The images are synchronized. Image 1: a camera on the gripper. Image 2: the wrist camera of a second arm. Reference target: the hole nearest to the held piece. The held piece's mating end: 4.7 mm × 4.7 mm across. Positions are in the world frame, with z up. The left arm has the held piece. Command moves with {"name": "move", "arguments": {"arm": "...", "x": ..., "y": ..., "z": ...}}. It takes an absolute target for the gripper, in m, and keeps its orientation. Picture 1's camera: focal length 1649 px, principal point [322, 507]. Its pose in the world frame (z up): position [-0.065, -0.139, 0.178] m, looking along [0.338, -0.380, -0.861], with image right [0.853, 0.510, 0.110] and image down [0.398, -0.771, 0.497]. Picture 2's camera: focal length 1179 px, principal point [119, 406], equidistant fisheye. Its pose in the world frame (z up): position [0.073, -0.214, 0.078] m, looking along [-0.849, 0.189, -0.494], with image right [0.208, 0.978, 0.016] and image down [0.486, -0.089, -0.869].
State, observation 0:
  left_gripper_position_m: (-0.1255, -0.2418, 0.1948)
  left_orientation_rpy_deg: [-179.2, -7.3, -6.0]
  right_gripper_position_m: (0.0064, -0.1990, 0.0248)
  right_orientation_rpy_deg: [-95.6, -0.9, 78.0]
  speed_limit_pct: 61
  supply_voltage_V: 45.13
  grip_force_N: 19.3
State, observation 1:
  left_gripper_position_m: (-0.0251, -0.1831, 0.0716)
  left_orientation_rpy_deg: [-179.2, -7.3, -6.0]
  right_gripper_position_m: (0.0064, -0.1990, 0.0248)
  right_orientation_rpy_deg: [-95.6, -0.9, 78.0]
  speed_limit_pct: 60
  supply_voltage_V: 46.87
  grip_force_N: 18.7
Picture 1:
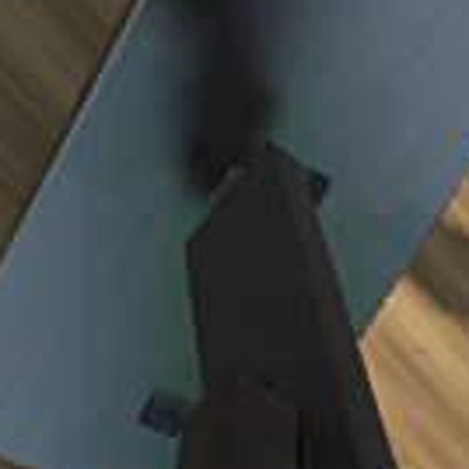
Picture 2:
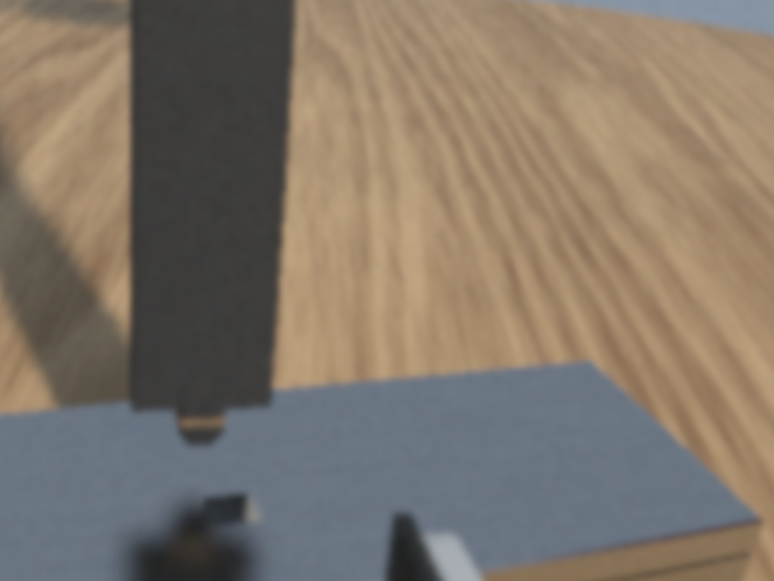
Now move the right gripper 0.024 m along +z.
{"name": "move", "arguments": {"arm": "right", "x": 0.0064, "y": -0.1990, "z": 0.0488}}
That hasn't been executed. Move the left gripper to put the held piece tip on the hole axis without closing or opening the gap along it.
{"name": "move", "arguments": {"arm": "left", "x": -0.0182, "y": -0.1813, "z": 0.0716}}
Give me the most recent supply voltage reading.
46.87 V
